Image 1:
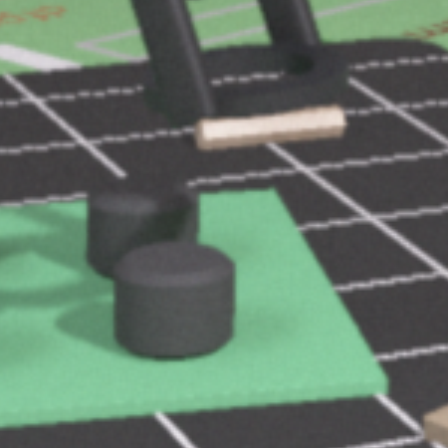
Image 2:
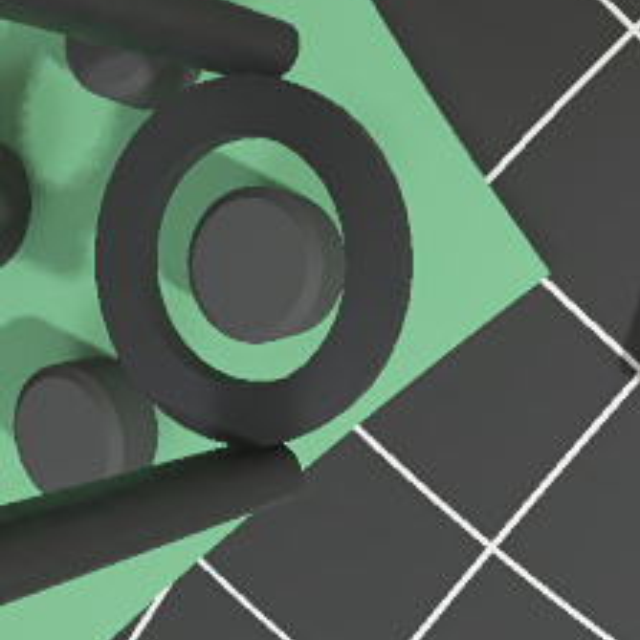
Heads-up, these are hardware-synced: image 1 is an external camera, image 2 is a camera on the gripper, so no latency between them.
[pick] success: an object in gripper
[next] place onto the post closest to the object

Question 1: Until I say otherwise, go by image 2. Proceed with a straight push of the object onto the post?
No. Tilt the object's rear end 4.1° nearer to the camera, pivoting on its leading end. Move the object 15 mm further from the camera. Then guide it straight on.
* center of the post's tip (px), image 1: [175, 257]
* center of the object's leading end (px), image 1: [246, 91]
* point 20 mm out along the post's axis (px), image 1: [176, 163]
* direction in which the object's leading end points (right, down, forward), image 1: [0.03, 0.99, 0.16]
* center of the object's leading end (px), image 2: [252, 259]
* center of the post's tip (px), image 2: [248, 264]
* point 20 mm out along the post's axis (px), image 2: [198, 265]
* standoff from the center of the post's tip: 37 mm
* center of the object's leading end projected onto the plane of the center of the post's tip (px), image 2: [336, 259]
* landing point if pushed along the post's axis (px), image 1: [244, 266]
